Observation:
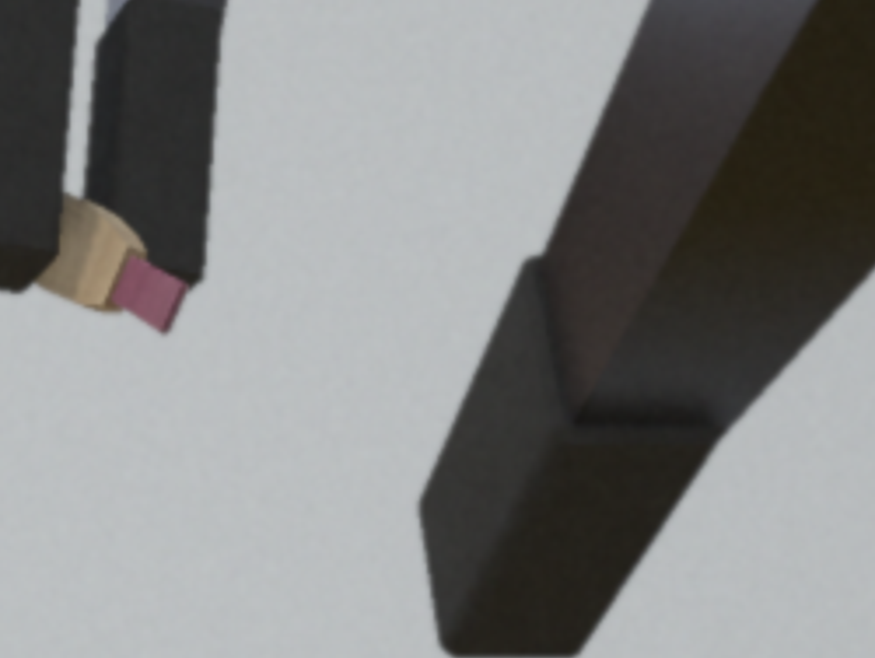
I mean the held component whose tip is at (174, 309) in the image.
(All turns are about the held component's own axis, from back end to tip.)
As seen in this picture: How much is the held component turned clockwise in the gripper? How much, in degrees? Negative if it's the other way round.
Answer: 13
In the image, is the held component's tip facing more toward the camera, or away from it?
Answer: toward
